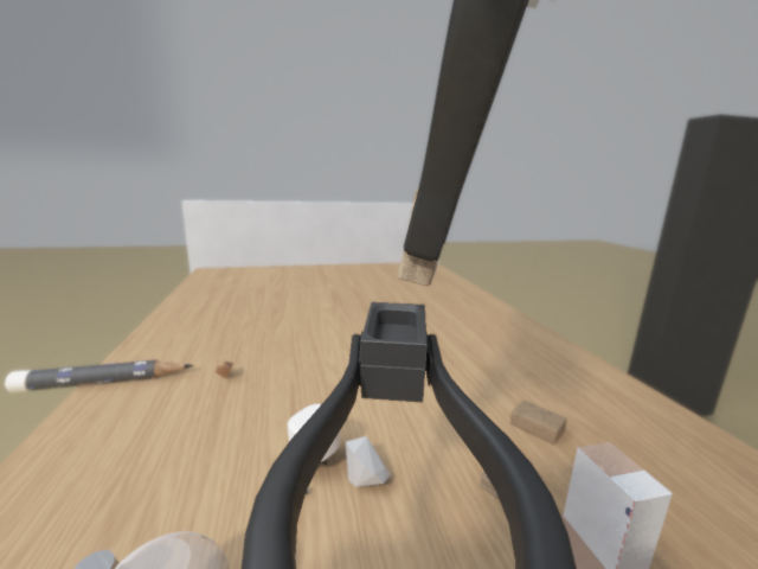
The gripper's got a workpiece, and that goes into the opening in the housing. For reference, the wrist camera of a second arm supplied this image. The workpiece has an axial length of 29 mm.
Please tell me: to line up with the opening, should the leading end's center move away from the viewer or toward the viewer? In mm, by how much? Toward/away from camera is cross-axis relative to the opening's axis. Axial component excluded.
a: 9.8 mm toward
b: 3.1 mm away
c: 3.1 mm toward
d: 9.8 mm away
c
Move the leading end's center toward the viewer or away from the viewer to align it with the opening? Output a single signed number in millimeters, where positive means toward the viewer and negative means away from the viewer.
3.1
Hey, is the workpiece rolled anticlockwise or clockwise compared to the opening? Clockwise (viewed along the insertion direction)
Clockwise
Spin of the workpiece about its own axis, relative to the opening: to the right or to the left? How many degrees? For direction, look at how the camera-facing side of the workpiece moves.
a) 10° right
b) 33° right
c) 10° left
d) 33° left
c
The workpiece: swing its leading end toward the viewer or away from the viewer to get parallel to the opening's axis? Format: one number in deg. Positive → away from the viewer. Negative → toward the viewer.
-1
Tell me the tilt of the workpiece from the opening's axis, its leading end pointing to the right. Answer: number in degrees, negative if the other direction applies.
-9
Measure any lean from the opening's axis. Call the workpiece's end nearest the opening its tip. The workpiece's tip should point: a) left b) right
b
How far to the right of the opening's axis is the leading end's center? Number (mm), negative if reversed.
7.2
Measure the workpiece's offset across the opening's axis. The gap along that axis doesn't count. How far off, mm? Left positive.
-7.2 mm
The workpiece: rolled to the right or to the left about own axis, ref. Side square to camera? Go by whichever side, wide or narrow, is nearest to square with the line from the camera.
Left
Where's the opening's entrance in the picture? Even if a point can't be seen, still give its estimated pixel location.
x=395, y=320
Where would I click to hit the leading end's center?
x=418, y=273
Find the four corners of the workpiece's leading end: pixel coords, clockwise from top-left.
x=409, y=261, x=435, y=267, x=428, y=286, x=398, y=278
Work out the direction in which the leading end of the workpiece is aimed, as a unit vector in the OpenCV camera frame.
[-0.16, 0.90, 0.40]
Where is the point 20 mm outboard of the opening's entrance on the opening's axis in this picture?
x=397, y=268
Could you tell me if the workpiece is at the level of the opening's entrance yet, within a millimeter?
No
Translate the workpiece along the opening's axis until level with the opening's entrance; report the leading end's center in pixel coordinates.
x=415, y=317
